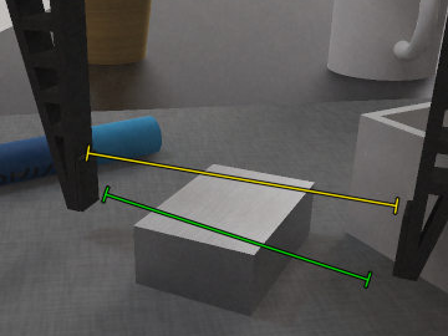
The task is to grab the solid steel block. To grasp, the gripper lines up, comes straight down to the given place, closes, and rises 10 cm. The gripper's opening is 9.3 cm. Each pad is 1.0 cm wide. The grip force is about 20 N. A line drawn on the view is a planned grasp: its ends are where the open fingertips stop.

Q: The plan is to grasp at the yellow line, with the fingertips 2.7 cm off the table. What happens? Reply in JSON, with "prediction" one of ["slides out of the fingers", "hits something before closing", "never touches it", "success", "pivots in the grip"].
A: {"prediction": "never touches it"}
